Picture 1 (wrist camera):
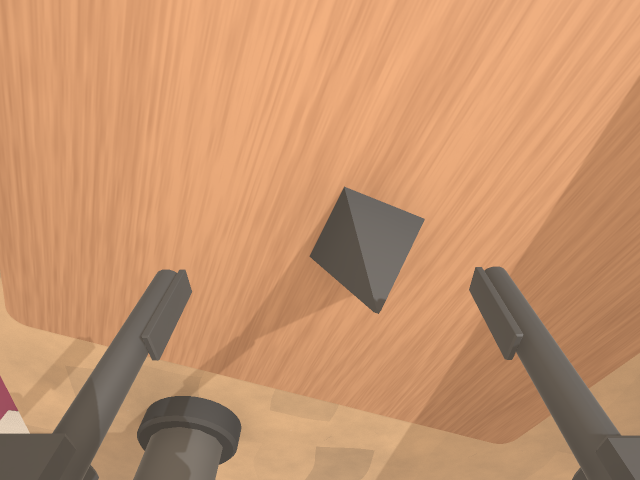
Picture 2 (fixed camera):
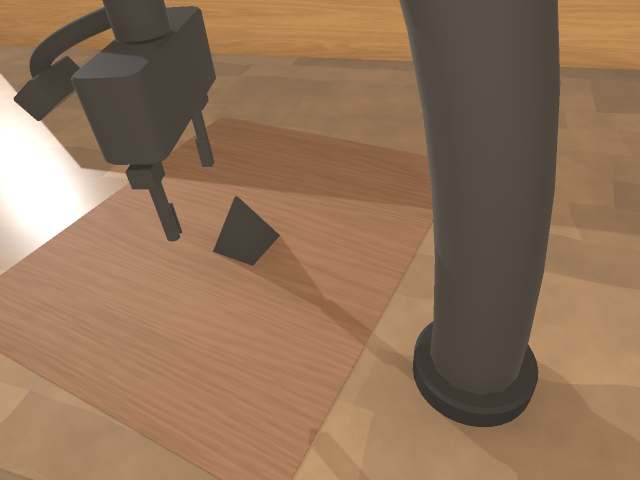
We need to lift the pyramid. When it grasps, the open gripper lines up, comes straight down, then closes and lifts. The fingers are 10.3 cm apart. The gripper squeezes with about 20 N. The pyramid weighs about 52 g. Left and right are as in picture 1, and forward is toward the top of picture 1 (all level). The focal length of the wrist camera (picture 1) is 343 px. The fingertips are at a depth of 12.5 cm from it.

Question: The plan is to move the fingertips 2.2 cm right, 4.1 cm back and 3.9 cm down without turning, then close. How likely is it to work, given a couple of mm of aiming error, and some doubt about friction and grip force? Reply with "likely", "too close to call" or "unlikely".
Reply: too close to call

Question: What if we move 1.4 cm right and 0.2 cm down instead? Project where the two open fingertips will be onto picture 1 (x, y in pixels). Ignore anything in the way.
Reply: [227, 277] and [506, 274]

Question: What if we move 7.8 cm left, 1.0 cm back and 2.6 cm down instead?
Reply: [40, 257] and [268, 255]

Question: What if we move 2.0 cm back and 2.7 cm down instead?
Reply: [217, 275] and [440, 274]

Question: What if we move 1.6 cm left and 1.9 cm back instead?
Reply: [160, 316] and [419, 314]

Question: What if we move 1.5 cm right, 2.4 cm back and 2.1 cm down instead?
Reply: [249, 290] and [476, 288]

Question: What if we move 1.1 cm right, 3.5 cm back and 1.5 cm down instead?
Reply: [239, 318] and [465, 317]

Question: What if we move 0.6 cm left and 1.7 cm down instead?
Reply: [188, 253] and [441, 250]

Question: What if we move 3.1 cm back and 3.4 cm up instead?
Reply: [175, 417] and [485, 417]
